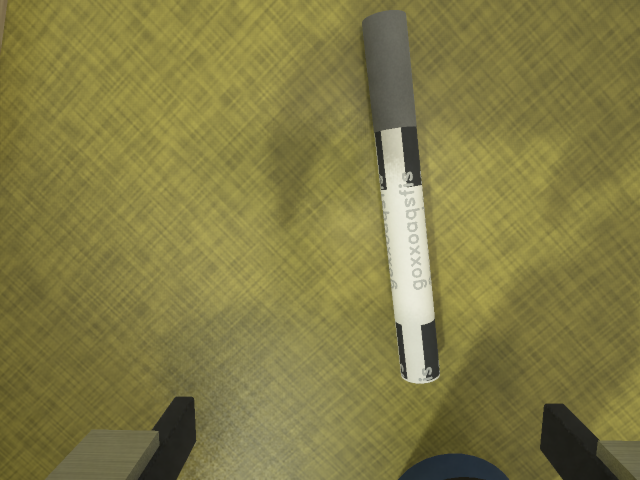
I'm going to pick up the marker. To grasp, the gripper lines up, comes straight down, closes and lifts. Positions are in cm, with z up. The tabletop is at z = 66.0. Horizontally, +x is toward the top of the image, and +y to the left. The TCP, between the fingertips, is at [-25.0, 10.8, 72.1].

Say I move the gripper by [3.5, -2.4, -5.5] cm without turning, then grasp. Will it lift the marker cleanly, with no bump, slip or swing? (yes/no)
yes
